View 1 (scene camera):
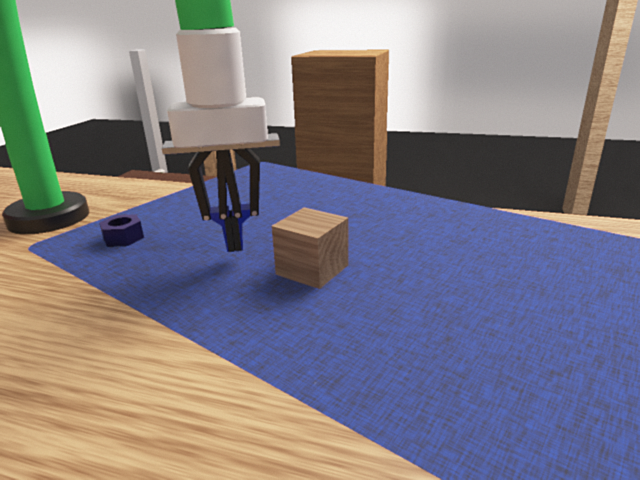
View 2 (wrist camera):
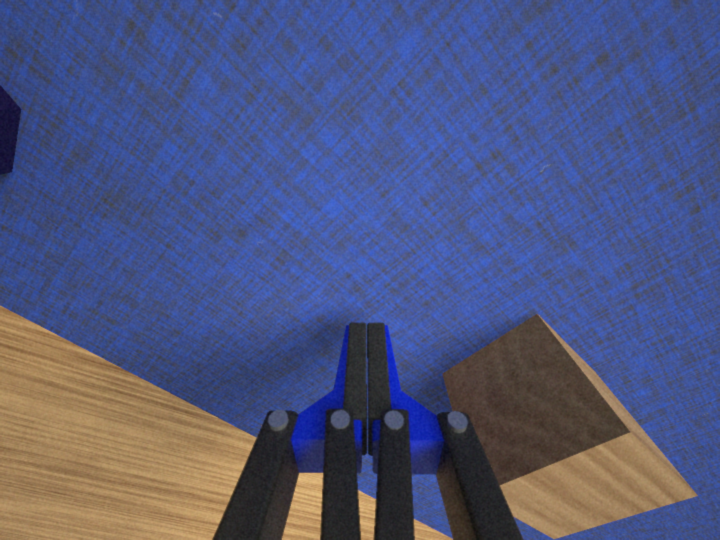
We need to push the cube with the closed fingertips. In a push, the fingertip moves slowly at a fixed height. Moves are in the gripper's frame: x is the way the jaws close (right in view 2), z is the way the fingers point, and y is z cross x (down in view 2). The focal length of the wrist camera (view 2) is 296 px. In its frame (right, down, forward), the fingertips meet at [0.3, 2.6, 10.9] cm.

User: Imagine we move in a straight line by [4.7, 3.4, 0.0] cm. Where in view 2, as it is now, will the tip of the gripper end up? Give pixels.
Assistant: [478, 400]

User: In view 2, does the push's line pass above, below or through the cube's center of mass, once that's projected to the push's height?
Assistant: Below it

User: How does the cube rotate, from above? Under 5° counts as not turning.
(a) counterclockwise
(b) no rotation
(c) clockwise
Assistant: a

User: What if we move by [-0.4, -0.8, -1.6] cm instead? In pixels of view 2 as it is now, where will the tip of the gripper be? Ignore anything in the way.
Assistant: [354, 358]

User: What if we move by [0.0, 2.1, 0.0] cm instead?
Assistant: [367, 380]

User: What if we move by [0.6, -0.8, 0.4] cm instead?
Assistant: [382, 317]
